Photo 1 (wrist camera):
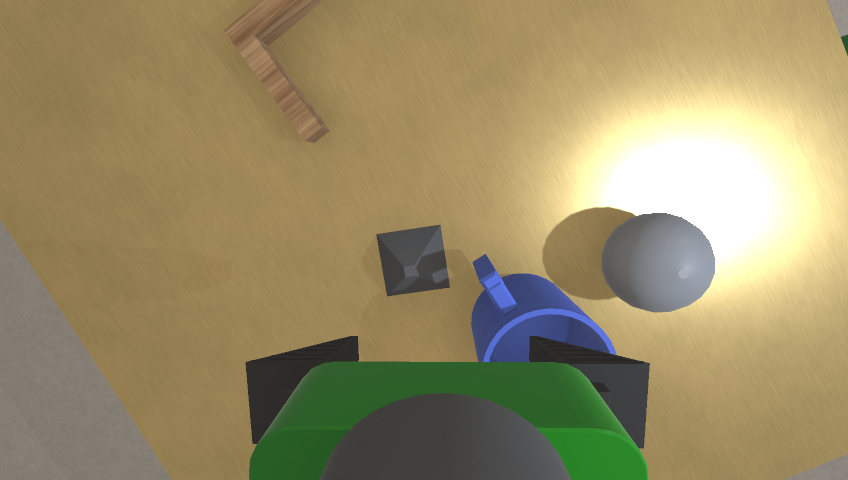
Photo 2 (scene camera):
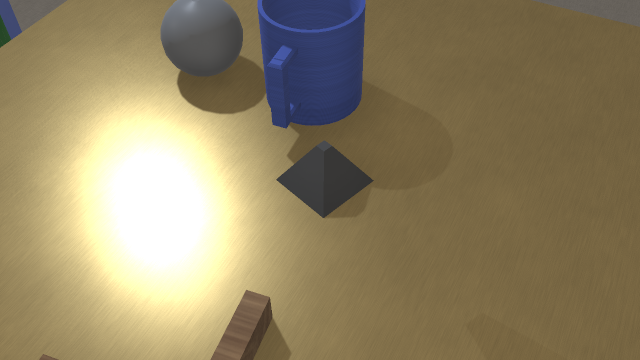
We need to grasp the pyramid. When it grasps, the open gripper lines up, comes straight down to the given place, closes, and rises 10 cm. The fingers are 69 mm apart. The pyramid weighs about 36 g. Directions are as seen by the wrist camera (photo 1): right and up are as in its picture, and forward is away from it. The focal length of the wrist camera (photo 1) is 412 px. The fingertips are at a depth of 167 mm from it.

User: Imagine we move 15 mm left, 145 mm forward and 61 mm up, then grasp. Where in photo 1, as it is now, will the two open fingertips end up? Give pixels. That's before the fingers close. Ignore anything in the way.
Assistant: (369, 218) and (460, 217)

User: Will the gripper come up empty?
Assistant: Yes.

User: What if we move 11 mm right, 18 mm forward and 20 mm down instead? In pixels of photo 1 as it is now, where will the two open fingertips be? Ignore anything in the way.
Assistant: (388, 381) and (543, 382)

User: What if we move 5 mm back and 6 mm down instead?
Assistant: (356, 366) and (532, 367)
